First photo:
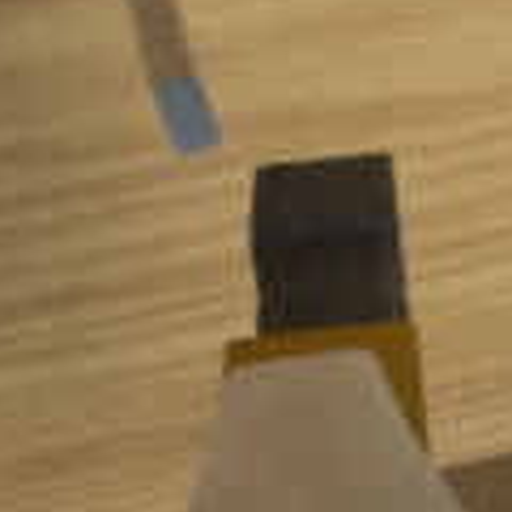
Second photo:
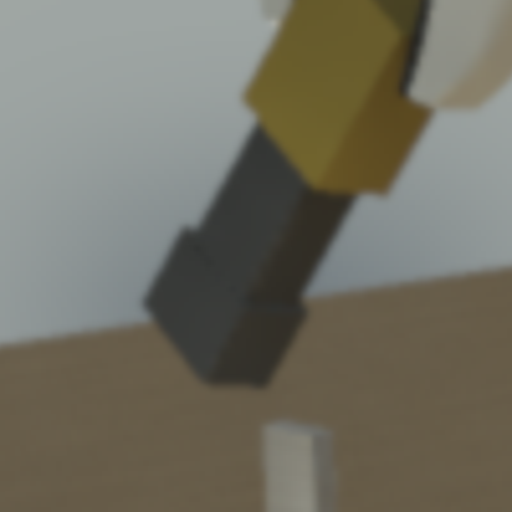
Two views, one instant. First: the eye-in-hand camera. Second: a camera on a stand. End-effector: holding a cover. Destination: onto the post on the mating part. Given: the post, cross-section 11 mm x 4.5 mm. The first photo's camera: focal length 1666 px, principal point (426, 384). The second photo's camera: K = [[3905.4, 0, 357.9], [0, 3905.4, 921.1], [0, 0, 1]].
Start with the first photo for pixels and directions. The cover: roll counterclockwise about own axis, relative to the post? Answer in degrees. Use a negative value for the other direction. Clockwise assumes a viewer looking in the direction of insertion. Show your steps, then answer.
Across its leading end, its midline runs from (267, 258) to (402, 244)
Matched to the post, that would run from (268, 266) to (400, 236)
So it's rolled about 7° clockwise
So: -7

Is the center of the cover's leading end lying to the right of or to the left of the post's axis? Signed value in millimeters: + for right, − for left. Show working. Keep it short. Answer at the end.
Leading end at (334, 251), post at (187, 117)
Gap along the axis ≈ 13.0 mm
Pushed straight on, it lands at (300, 148)
Its miss has a component of 98.1 px right
Scale that way ≈ 10.19 px/mm
Offset = 98.1 / 10.19 = 9.6 mm
So: 9.6

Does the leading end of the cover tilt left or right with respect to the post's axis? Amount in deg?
Right, 8 degrees

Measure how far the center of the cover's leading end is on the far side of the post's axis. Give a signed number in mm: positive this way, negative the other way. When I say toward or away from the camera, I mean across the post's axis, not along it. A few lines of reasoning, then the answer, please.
The first photo: leading end at (334, 251), post at (187, 117)
The second photo: leading end at (203, 346), post at (297, 428)
Let g be the gap along the axis, d the offset away from the first photo's camera, and s the offset to the right in the first photo
s ≈ 9.6 mm
In the first photo it looks 16.0 mm out along the axis: 0.78 g + 0.63 d - 0.02 s = 16.0
In the second photo it looks -13.8 mm across the axis (right is positive): -0.69 d - 0.72 s = -13.8
Solving: g = 12.7 mm, d = 10.0 mm
So: 10.0

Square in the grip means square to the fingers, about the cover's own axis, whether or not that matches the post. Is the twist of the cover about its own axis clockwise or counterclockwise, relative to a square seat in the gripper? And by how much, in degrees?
Counterclockwise, 1 degree

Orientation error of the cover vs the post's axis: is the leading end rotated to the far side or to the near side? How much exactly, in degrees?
Far side, 33 degrees

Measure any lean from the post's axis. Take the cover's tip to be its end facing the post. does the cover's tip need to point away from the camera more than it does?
no

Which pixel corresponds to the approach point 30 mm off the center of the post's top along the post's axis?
(265, 379)

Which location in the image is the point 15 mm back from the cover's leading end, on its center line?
(335, 322)

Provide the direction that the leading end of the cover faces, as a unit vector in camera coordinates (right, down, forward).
[-0.05, -0.49, 0.87]

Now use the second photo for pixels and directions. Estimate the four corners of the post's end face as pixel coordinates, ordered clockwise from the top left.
(261, 426), (282, 421), (334, 430), (313, 436)

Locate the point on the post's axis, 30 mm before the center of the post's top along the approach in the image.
(291, 230)

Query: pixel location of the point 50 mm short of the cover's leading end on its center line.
(355, 72)

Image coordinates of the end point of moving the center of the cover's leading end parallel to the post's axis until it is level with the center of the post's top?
(207, 431)

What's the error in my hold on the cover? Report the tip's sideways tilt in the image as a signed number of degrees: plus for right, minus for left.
-28°

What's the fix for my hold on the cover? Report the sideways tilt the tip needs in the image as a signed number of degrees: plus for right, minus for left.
28°
